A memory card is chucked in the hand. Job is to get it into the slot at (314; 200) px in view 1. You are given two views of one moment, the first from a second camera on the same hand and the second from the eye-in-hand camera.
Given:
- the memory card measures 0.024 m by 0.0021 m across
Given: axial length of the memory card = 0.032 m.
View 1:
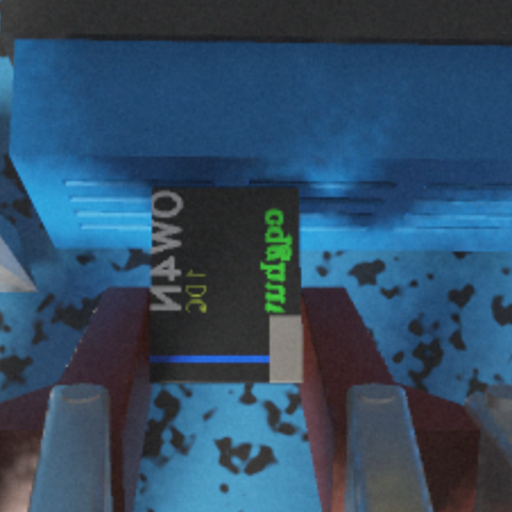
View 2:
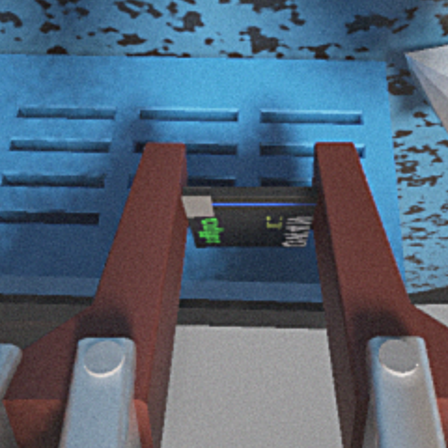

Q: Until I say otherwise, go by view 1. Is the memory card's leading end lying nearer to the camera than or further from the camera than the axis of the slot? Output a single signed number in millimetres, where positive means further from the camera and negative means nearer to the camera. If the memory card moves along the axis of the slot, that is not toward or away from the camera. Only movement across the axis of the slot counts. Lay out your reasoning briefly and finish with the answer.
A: View 1: leading end at (225, 188), slot at (314, 200)
View 2: leading end at (250, 243), slot at (182, 182)
Let g be the gap along the axis, d the offset away from view 1's camera, and s the offset to the right in view 1
s ≈ -15.2 mm
In view 1 it looks -2.4 mm out along the axis: 0.96 g + 0.29 d + 0.01 s = -2.4
In view 2 it looks -16.8 mm out along the axis: 0.38 g + 0.9 d + 0.21 s = -16.8
Solving: g = 2.6 mm, d = -16.2 mm
So: -16.2
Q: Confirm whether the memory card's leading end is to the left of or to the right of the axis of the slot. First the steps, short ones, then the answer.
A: Leading end at (225, 188), slot at (314, 200)
Gap along the axis ≈ 2.7 mm
Pushed straight in, it lands at (225, 173)
Its miss has a component of 88.3 px to the left
Scale that way ≈ 5.81 px/mm
Offset = 88.3 / 5.81 = 15.2 mm
So: Left
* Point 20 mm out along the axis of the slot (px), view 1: (317, 310)
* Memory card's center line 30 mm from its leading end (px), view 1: (225, 370)
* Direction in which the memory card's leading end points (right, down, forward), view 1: [0.00, -0.97, 0.24]
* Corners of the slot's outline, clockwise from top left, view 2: (131, 176), (234, 178), (234, 189), (129, 187)
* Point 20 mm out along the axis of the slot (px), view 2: (173, 147)
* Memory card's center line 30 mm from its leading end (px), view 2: (249, 195)
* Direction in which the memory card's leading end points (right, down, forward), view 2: [0.01, 0.48, 0.88]
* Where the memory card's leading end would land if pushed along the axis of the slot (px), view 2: (250, 246)
